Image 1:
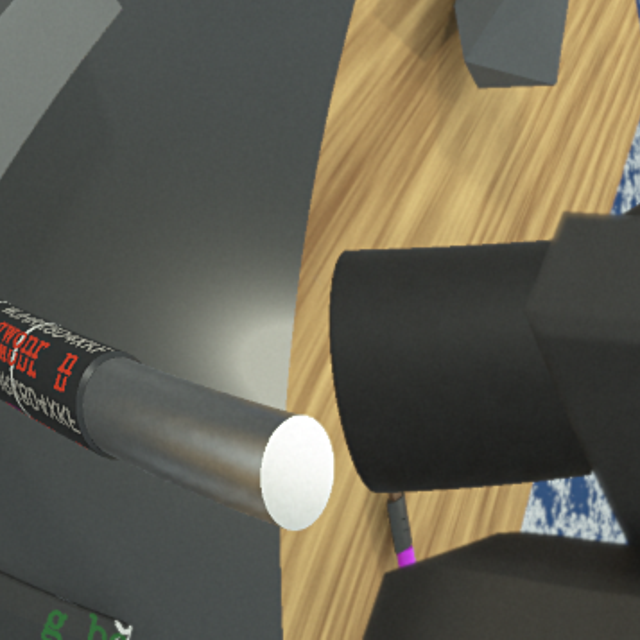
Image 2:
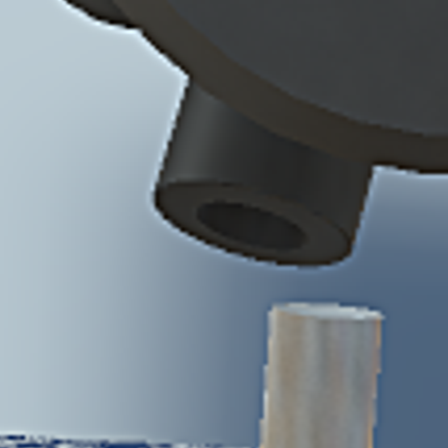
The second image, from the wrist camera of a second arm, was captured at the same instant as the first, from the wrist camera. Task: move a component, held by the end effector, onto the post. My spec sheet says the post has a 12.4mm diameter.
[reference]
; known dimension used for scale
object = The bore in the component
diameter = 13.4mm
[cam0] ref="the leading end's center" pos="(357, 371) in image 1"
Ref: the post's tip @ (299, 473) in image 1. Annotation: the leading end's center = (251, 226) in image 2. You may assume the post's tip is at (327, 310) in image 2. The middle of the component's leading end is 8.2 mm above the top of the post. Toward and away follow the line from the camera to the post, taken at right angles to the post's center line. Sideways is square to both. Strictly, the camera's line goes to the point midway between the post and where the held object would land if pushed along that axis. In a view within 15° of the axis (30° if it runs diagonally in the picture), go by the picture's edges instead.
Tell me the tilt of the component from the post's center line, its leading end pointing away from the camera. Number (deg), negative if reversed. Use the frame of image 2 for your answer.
-24
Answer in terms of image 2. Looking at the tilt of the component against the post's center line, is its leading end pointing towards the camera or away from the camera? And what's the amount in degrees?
24° towards
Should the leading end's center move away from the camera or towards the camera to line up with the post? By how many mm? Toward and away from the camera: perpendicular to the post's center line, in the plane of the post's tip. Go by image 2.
8.3 mm towards
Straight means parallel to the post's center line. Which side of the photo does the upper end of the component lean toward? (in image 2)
The right.
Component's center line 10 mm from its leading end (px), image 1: (457, 367)
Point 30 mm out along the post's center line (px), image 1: (571, 534)
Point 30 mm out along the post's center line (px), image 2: (347, 43)
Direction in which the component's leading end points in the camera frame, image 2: [-0.23, 0.90, -0.36]
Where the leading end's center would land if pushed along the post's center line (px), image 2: (246, 296)
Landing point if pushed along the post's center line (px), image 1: (294, 357)
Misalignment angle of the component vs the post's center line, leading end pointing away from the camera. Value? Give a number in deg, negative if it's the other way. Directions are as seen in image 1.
-22
